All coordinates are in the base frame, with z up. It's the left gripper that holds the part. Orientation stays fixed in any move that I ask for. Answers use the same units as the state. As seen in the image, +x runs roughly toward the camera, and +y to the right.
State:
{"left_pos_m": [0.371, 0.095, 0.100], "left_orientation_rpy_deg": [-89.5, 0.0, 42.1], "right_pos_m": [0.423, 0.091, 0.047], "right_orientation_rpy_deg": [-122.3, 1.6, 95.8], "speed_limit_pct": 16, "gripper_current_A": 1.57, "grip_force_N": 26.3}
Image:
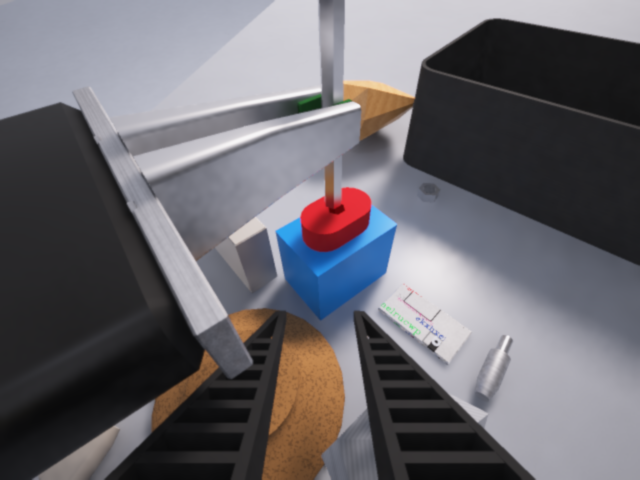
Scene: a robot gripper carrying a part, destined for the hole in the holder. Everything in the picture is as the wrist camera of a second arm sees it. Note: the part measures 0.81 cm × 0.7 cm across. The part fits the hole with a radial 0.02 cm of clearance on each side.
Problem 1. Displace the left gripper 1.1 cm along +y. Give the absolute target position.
[0.371, 0.106, 0.100]
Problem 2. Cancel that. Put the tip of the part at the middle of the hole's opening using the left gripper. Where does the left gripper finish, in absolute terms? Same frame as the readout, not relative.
[0.370, 0.097, 0.096]
